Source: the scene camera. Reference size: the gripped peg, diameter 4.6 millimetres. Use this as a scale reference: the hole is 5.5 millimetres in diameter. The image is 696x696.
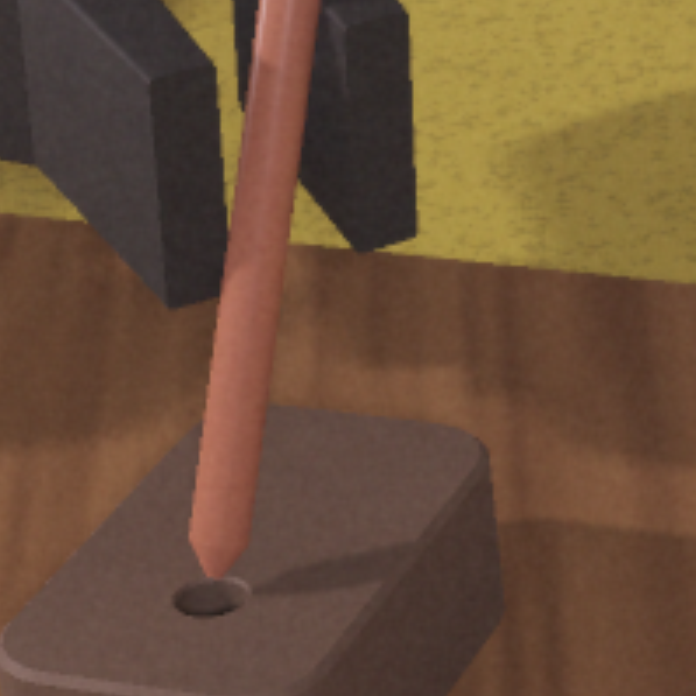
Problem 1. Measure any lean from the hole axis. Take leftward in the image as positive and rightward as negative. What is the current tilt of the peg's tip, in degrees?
15°

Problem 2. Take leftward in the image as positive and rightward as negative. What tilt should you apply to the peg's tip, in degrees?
-15°

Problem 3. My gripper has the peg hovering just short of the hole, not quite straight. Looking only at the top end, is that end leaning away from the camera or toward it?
Away from the camera.

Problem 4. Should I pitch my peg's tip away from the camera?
Yes.

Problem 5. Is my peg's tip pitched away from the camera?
No.
